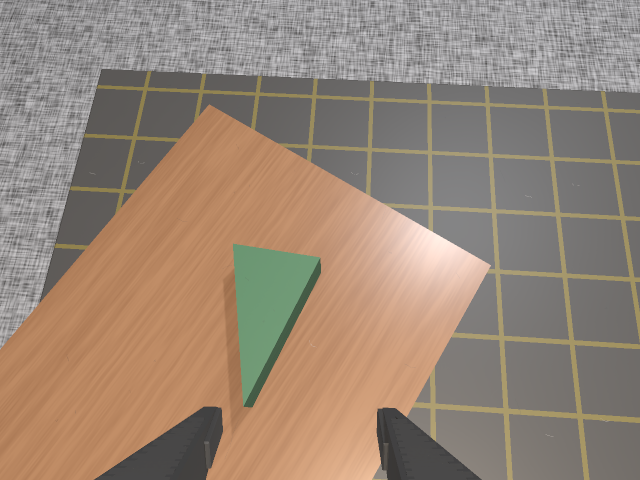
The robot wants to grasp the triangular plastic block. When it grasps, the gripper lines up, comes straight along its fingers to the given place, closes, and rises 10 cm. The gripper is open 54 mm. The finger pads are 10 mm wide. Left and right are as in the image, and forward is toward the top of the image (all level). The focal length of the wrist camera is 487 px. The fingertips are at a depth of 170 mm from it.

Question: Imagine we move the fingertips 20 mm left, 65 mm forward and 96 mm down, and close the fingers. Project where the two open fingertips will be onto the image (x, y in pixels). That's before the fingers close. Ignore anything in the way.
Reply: [229, 298] and [321, 298]

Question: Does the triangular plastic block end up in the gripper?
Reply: No

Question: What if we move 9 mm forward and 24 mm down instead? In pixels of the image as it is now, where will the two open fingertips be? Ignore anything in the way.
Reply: [236, 394] and [370, 395]
